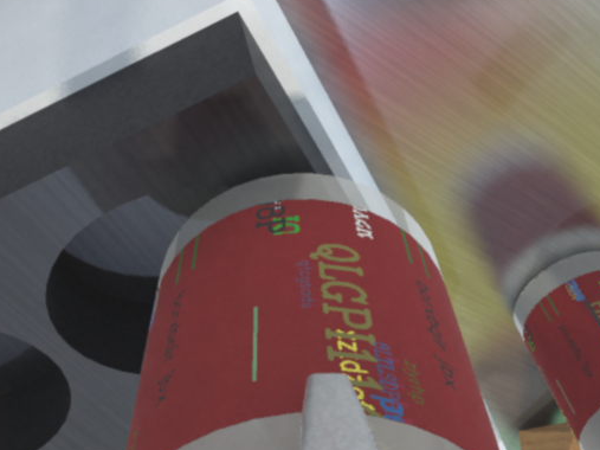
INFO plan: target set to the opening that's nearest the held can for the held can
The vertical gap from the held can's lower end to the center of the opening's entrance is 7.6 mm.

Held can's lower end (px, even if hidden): [299, 288]
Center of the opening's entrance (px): [191, 290]
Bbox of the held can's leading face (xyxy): [171, 177, 428, 385]
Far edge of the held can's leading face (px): [309, 385]
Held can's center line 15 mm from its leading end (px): [302, 338]
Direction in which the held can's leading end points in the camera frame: [0.00, -0.38, 0.92]
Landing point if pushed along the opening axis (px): [292, 260]
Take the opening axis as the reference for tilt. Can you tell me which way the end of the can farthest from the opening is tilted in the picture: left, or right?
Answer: Left
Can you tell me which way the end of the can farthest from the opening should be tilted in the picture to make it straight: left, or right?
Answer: Right
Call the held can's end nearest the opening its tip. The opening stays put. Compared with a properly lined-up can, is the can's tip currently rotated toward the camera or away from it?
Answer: The tip is rotated 13° away from the camera.
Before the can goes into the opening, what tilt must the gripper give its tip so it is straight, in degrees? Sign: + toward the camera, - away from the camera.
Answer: +13°
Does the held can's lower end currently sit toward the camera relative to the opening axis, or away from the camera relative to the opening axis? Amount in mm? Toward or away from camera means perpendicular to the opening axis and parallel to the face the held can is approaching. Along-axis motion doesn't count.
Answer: 2.8 mm toward
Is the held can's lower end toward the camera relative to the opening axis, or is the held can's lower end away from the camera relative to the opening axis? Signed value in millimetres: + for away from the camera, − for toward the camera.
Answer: -2.8
